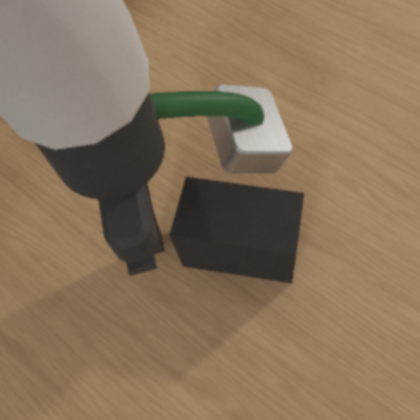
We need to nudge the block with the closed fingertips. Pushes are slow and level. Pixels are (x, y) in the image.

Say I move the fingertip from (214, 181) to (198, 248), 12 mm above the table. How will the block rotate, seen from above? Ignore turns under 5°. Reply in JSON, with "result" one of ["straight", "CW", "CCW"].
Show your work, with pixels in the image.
In the image, it goes mostly down.
The center of mass is at (240, 231). Projected to the push's height, it's at (241, 241).
The push's line passes left of the center of mass.
Pushing down, left of the center of mass, turns it counterclockwise.
Answer: {"result": "CCW"}
